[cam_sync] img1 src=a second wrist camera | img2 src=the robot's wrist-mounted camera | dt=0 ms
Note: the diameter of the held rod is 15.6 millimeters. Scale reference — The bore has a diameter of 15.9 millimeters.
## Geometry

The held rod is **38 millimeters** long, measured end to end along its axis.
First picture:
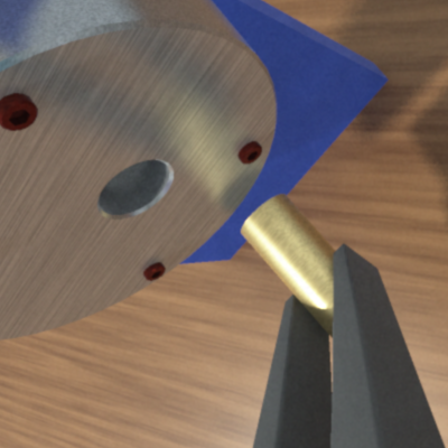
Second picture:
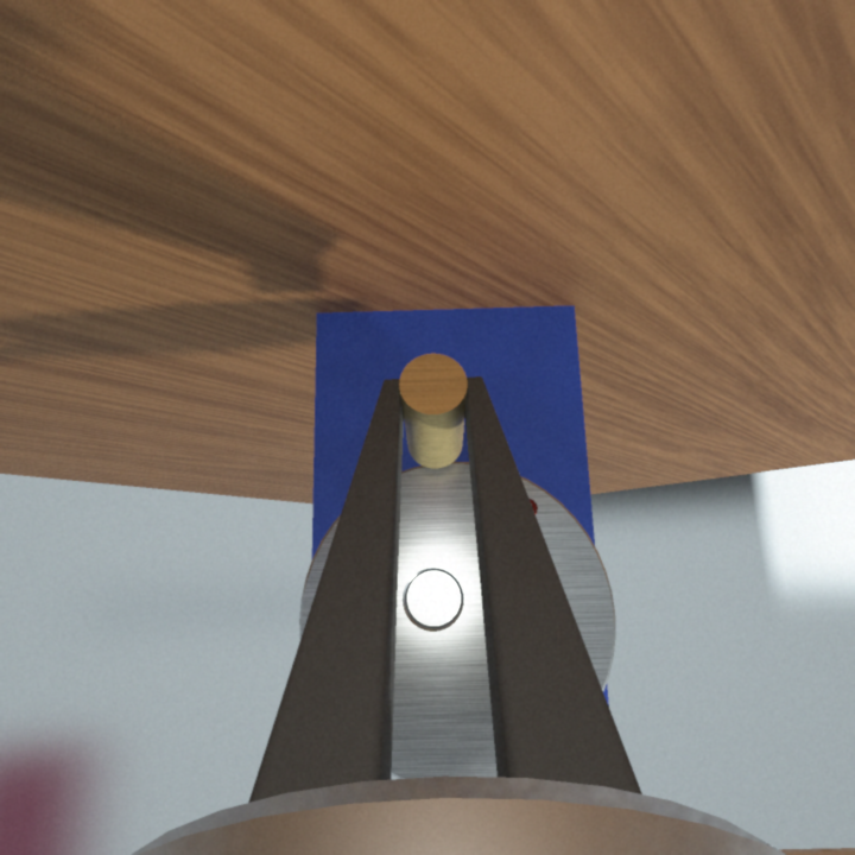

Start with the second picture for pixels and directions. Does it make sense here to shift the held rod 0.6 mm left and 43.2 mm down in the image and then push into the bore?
Not yet. Swing the held rod's back end 8° down in the image, pivoting on its leading end. Then make that move, and slide it straight in.
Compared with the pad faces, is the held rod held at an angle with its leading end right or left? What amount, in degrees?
0°
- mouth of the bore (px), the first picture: (136, 190)
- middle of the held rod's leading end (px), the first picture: (263, 214)
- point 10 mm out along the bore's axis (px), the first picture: (163, 227)
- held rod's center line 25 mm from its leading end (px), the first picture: (325, 284)
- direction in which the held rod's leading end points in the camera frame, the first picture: [-0.65, -0.75, 0.09]
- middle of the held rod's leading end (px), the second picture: (435, 442)
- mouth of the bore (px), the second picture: (433, 599)
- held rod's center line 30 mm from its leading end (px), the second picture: (433, 398)
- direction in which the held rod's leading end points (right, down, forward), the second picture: [0.02, 0.38, 0.93]
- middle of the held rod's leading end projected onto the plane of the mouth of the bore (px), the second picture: (435, 445)
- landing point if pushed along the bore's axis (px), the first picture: (254, 202)
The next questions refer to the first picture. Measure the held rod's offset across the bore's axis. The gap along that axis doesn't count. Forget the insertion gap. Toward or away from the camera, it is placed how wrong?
Too far away from the camera
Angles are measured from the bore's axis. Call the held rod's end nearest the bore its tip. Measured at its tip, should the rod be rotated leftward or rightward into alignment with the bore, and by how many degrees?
Rightward, 4°
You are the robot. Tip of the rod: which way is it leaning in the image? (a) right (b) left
b
